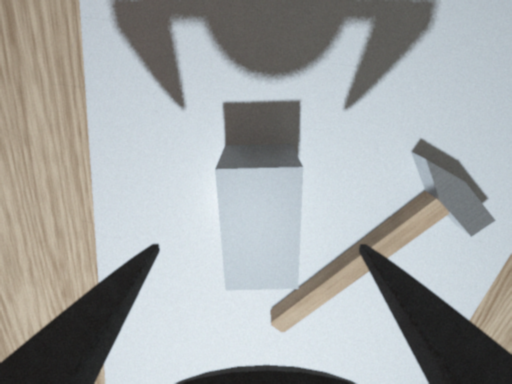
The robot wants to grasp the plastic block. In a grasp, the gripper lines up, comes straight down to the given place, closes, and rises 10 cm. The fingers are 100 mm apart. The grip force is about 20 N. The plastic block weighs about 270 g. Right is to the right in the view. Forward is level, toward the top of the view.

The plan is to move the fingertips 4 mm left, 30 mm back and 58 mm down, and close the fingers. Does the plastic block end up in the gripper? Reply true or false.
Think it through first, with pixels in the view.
Open fingertips: [185, 236] and [321, 236]
Their height above the table: 45 mm
Way in: clear.
The fingers overlap it by 15 mm from their tips.
Width at the pads: 53 mm
Once gripped, the pads press on it head-on.
Weight: about 270 g
Center of mass: [259, 214], 11 mm horizontally from the middle of where it's gripped
The pads can hold that.
Answer: true
